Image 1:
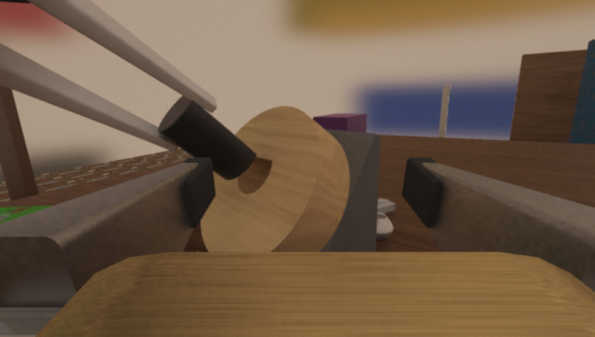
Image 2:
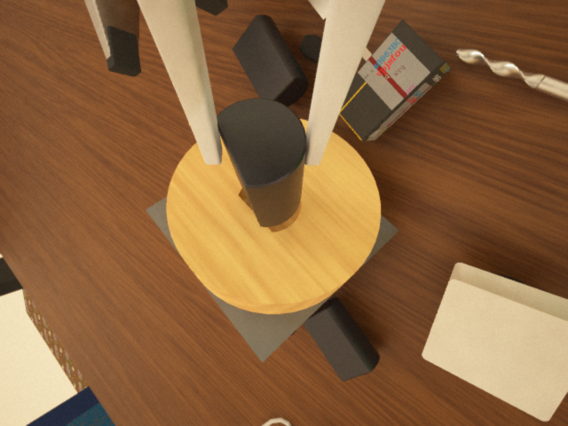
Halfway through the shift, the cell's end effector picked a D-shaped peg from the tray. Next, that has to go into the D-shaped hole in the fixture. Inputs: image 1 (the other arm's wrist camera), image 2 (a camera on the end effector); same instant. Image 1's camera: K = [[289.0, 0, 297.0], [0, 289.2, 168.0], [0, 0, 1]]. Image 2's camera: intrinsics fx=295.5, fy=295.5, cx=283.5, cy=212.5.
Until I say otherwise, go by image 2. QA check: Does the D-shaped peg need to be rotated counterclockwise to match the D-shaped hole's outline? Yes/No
Yes
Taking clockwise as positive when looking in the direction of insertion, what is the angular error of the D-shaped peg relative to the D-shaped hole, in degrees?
16°
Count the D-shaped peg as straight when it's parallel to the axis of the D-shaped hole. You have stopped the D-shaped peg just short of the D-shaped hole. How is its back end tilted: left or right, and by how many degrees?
Left, 5°
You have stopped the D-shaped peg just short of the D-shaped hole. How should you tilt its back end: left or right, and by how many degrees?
Right, 5°
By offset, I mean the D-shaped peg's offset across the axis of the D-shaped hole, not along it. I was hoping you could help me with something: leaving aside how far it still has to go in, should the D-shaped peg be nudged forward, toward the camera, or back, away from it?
back
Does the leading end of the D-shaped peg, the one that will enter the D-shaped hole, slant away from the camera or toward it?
away
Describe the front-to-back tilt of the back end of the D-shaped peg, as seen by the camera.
Leaning toward the camera
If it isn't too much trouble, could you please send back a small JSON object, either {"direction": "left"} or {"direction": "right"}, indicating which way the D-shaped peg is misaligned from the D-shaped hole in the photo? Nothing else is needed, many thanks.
{"direction": "left"}
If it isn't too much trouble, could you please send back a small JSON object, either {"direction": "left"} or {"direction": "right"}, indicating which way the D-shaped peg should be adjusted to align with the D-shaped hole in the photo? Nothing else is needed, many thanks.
{"direction": "right"}
